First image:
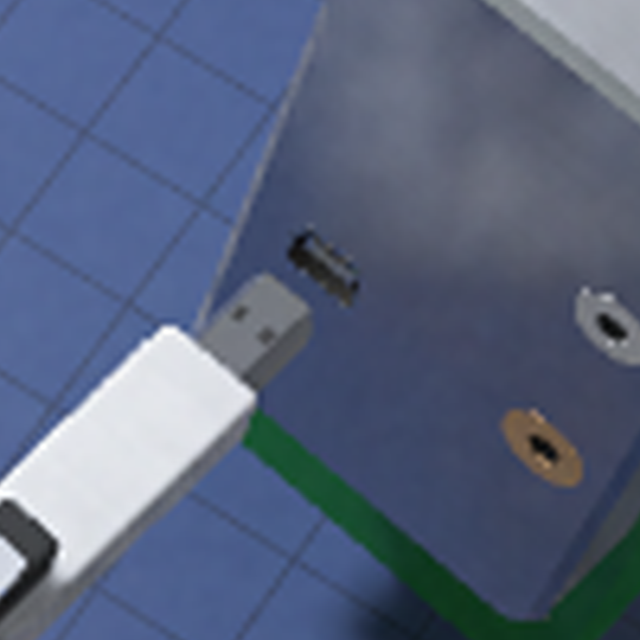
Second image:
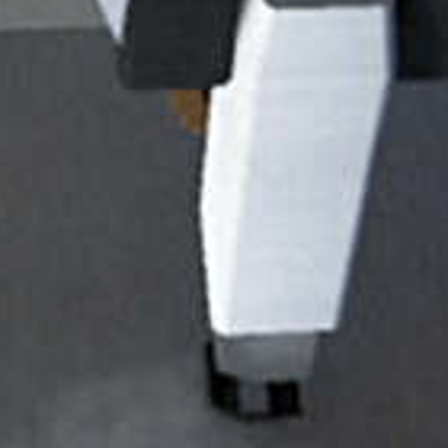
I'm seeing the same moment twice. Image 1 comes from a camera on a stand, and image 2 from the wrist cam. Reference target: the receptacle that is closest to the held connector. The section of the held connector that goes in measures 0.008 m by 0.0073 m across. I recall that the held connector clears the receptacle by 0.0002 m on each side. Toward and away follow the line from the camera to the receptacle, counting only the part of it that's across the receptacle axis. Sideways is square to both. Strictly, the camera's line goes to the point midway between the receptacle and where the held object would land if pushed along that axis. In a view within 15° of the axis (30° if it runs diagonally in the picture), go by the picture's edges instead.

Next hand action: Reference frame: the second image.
It's lined up and straight, so guide it straight in.
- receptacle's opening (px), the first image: (325, 266)
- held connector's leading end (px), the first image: (283, 304)
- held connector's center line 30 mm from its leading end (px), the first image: (88, 493)
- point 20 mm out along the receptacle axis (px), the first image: (196, 390)
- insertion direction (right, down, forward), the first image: [0.71, -0.64, 0.29]
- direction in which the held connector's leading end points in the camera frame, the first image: [0.71, -0.63, 0.30]
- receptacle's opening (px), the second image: (252, 372)
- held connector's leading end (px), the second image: (258, 338)
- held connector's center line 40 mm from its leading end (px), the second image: (302, 55)
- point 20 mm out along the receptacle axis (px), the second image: (272, 253)
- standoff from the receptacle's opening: 6 mm
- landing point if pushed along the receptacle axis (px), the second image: (253, 374)
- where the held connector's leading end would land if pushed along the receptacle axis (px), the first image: (323, 265)
